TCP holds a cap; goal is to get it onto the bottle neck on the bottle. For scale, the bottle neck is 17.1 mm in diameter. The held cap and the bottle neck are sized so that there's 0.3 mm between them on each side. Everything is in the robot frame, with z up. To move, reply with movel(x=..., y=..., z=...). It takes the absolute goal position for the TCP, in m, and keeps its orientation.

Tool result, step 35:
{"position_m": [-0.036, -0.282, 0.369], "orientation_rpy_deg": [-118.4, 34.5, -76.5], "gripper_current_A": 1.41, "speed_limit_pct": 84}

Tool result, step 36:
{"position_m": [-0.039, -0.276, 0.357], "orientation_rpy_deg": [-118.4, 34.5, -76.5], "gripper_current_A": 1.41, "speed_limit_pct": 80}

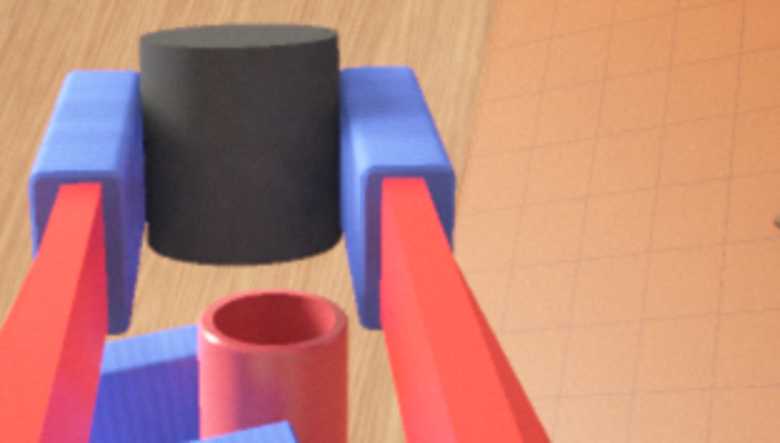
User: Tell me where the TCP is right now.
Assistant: [-0.039, -0.276, 0.357]

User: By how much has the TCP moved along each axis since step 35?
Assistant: [-0.003, 0.006, -0.012]
